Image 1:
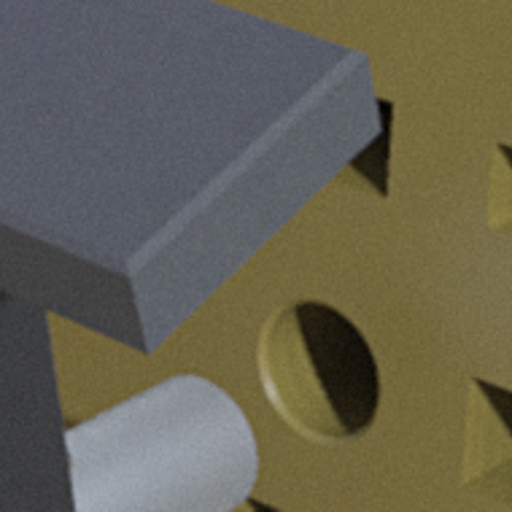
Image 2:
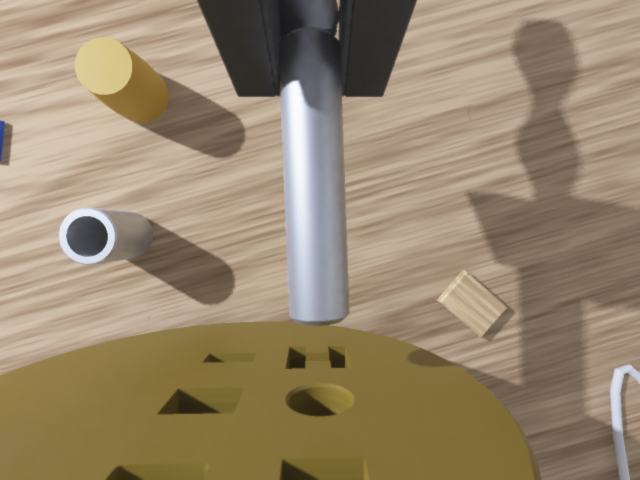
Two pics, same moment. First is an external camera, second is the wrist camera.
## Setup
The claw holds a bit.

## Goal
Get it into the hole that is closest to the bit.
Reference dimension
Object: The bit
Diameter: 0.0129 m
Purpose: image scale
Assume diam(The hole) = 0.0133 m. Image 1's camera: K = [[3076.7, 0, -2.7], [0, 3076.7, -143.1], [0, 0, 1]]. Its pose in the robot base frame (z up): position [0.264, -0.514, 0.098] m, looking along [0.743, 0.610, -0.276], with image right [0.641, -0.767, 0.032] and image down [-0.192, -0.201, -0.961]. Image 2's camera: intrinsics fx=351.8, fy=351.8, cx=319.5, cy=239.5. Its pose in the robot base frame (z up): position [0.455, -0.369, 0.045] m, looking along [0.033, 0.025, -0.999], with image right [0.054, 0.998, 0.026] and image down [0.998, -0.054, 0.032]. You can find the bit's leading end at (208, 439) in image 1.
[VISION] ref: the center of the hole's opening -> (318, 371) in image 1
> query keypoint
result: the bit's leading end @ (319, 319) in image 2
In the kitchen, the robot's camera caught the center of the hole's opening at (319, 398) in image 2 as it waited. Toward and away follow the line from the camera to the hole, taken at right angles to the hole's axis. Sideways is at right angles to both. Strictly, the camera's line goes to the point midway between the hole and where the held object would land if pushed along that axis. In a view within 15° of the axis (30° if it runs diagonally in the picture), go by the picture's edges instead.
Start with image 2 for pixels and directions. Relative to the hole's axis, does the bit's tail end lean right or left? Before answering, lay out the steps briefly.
Leading end at (319, 319)
50 mm back along its center line: (310, 82)
If it were straight, that would be at (318, 81)
The difference has a component of 8.2 px left
At about 4.78 px/mm, that's 8.2 / 4.78 = 1.7 mm
Its tail end leans asin(1.7 / 50) = 2° that way, so its leading end points right
So: left
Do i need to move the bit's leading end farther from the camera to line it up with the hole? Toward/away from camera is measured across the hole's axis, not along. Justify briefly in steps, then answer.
Image 2: leading end at (319, 319), hole at (319, 398)
Image 1: leading end at (208, 439), hole at (318, 371)
Let g be the gap along the axis, d the offset away from image 2's camera, and s the offset to the right in image 2
s ≈ 0.0 mm
In image 2 it looks 15.3 mm out along the axis: 0.9 g + 0.44 d = 15.3
In image 1 it looks 1.0 mm across the axis (down is positive): 0.76 d - 0.65 s = 1.0
Solving: g = 16.4 mm, d = 1.3 mm
So: no
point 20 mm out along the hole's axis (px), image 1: (183, 438)
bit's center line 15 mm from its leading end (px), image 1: (104, 496)
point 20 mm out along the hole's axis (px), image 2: (319, 303)
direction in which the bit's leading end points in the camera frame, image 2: [0.04, 1.00, 0.03]
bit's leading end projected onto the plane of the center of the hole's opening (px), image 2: (319, 395)
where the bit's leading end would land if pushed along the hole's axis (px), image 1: (317, 384)
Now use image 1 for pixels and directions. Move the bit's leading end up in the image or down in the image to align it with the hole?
up
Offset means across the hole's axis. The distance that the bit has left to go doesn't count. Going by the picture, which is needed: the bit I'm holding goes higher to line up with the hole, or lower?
higher
